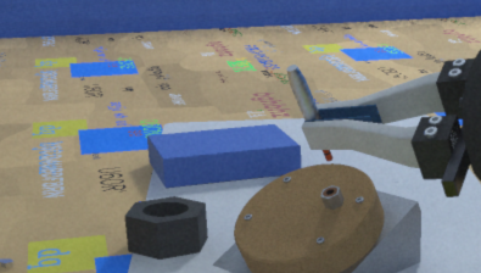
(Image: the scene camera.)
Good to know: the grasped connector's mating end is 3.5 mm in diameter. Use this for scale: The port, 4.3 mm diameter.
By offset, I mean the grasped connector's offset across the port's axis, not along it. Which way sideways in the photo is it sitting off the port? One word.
right
